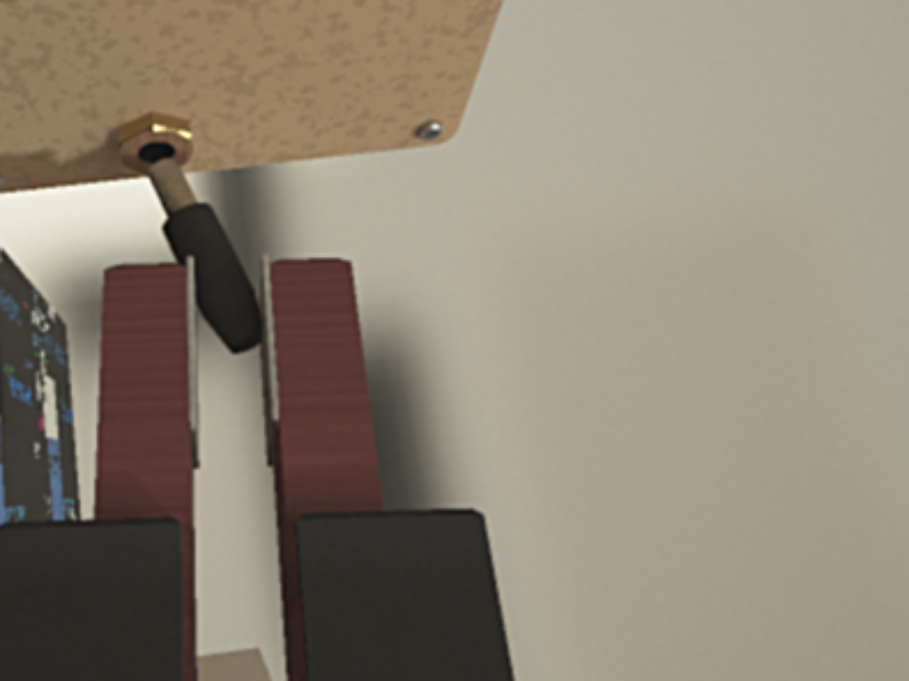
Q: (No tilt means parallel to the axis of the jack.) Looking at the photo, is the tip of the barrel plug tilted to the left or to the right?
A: To the left.
